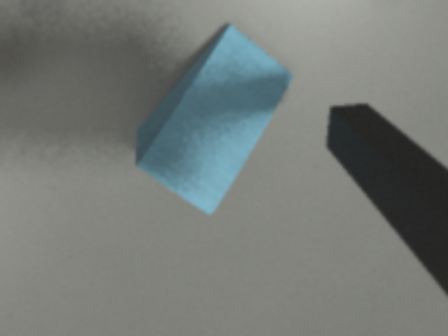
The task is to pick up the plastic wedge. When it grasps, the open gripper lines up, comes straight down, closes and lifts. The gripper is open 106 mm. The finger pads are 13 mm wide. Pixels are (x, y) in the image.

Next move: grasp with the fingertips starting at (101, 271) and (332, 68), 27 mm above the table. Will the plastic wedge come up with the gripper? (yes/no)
no
